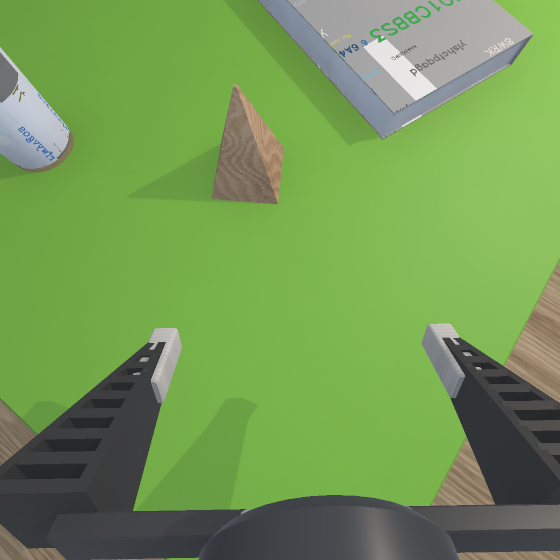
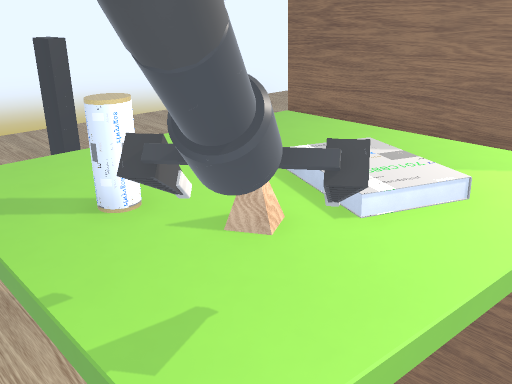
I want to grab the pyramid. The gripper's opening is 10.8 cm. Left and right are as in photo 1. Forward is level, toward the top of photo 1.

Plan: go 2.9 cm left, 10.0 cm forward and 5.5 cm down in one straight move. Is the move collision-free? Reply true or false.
true
